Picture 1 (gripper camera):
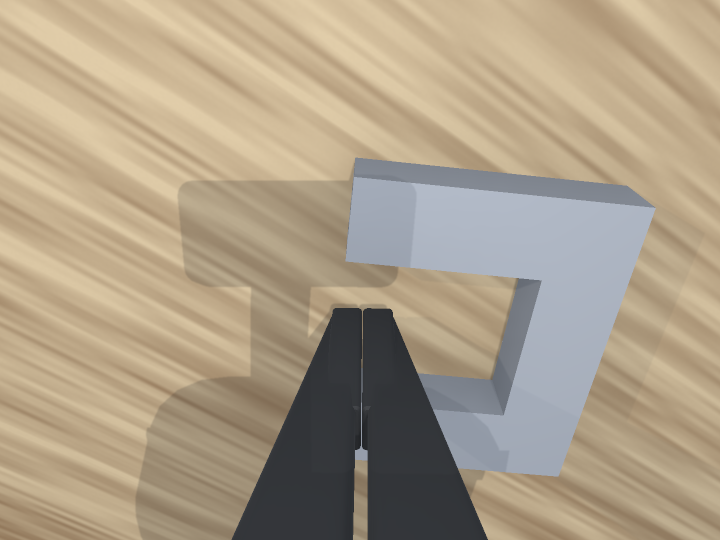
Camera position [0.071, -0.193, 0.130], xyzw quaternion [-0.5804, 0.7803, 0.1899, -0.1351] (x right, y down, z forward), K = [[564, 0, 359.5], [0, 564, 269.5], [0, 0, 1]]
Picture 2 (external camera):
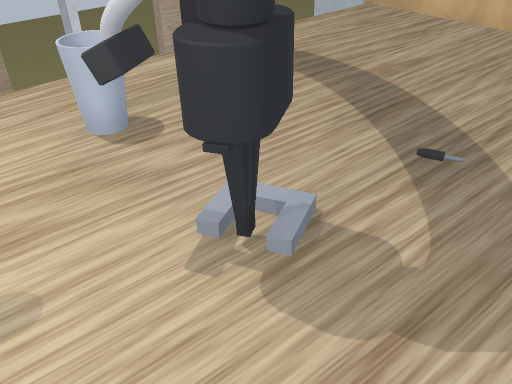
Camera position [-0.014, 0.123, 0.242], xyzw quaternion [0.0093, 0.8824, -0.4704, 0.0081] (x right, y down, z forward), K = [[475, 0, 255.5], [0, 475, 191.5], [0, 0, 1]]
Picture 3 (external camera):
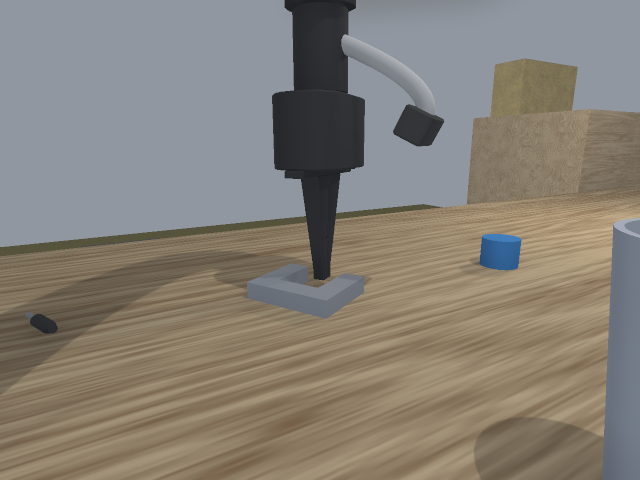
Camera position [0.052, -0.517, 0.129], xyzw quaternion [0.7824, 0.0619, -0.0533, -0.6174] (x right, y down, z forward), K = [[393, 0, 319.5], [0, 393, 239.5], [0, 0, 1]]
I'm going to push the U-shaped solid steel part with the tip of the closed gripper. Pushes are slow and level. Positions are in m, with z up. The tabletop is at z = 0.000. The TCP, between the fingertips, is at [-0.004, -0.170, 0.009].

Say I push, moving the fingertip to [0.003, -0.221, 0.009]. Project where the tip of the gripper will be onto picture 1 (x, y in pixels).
[557, 252]

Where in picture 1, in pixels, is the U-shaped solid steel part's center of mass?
[486, 332]

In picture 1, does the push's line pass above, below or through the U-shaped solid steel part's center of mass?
Above it

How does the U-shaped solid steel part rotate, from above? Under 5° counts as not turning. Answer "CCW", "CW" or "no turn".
CW
